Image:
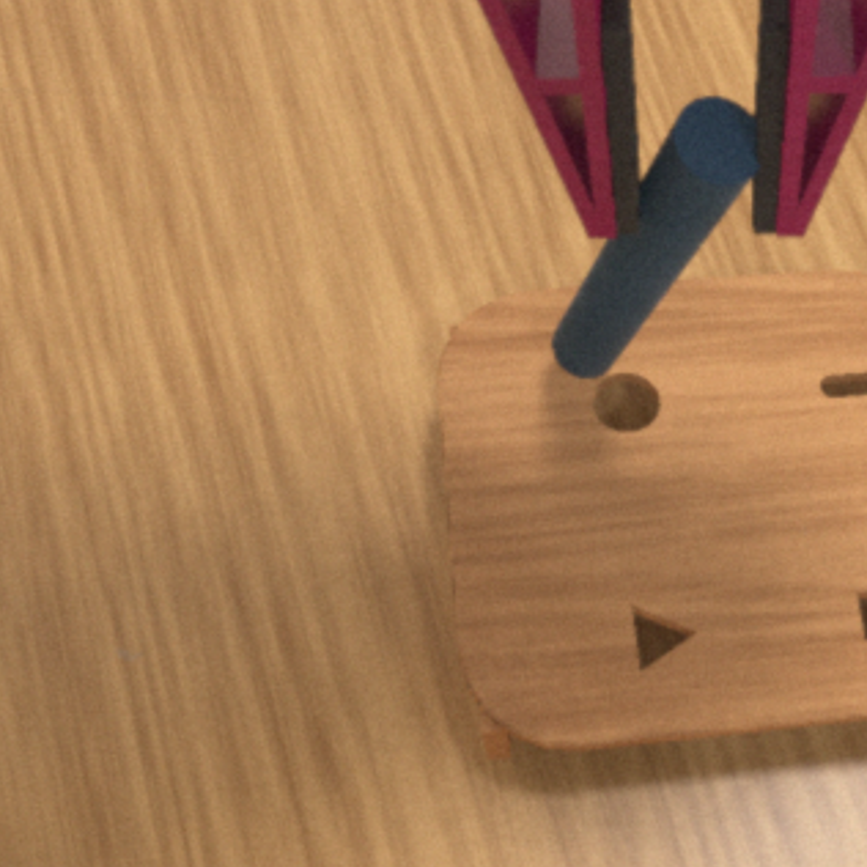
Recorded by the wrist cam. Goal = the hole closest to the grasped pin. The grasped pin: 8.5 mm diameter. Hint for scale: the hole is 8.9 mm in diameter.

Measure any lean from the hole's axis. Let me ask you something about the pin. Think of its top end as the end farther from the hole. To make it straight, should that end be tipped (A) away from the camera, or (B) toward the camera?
A
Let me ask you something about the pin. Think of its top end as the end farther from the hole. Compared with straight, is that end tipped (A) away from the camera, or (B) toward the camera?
B
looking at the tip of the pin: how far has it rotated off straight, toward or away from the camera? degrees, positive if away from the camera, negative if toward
+12°
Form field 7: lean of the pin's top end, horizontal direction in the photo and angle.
Right, 13°
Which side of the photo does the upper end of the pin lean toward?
The right.
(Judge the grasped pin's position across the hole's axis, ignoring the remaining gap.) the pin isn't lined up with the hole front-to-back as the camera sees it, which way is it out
back, away from the camera
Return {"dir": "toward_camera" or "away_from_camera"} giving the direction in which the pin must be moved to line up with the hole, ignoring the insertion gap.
{"dir": "toward_camera"}
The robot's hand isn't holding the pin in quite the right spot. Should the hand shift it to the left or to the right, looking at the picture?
It should shift it to the right.
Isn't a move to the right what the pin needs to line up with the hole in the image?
Yes
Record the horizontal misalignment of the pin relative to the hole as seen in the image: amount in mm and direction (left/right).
5.6 mm left
